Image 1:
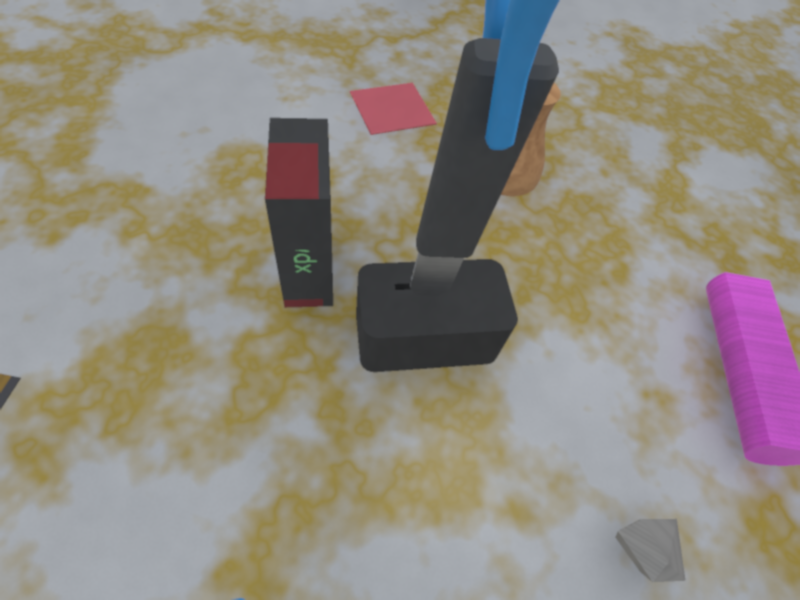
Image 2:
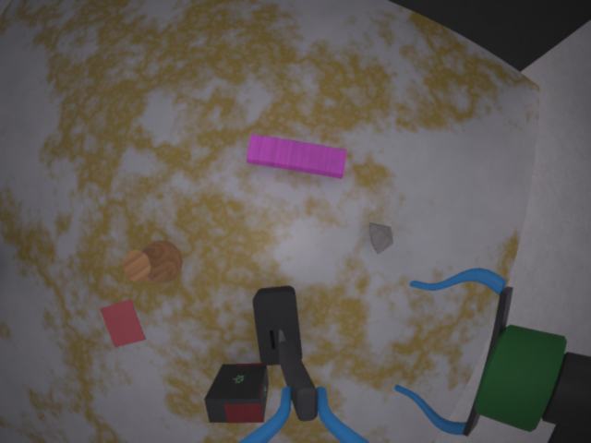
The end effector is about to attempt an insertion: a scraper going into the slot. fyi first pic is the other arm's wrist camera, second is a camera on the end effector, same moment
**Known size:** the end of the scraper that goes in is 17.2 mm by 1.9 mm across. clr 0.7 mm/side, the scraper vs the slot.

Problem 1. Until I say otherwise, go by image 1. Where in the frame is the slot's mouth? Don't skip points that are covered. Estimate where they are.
[415, 286]
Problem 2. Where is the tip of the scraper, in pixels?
[427, 294]
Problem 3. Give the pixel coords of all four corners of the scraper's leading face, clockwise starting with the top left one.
[416, 293], [437, 293], [437, 295], [416, 295]
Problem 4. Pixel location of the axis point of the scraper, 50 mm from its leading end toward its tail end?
[448, 233]
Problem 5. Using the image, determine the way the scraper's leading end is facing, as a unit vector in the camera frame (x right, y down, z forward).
[-0.10, 0.41, 0.91]
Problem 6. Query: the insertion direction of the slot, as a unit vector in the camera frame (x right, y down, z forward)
[-0.10, 0.54, 0.84]
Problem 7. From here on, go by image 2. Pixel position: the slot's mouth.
[272, 339]
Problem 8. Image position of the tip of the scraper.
[279, 336]
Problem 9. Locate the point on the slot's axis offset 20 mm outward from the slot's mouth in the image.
[271, 347]
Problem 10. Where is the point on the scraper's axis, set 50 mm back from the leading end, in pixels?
[287, 356]
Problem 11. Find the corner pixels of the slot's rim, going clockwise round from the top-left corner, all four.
[269, 330], [273, 330], [275, 349], [271, 349]
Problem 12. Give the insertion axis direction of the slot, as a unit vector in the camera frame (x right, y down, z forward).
[-0.02, 0.06, 1.00]
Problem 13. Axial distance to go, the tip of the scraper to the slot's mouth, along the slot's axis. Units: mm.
3.1 mm
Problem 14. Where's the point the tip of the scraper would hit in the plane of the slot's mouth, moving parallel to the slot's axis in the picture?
[279, 335]
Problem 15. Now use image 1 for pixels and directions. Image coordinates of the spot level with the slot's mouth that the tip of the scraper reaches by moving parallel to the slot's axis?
[426, 298]
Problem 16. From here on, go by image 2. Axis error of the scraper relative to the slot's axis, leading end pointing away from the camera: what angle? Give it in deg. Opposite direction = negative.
1
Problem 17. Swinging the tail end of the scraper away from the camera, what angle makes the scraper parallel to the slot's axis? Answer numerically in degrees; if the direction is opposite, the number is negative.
1
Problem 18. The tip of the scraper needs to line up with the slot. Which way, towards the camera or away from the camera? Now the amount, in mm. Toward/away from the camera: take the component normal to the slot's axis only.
away, 5.3 mm
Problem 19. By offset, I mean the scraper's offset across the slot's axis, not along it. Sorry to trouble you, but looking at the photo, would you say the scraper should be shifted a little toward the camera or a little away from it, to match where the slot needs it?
away
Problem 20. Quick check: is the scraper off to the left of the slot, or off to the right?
It's off to the right.
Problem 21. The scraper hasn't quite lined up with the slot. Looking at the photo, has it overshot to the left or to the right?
It has overshot to the right.
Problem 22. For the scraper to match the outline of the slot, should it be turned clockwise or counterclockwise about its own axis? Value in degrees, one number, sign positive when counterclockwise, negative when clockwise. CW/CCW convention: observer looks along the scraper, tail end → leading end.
5
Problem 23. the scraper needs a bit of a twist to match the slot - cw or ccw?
ccw
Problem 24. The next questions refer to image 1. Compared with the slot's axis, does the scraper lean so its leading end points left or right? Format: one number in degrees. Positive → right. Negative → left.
-2
